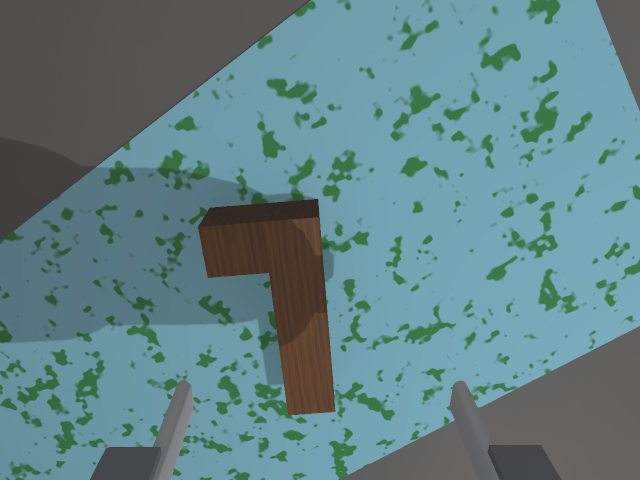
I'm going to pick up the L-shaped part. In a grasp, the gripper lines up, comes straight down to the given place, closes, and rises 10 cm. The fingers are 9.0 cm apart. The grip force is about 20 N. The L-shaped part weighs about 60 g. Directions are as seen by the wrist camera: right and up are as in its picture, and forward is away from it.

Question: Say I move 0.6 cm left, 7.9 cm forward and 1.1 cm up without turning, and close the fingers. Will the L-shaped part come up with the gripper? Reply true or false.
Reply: false
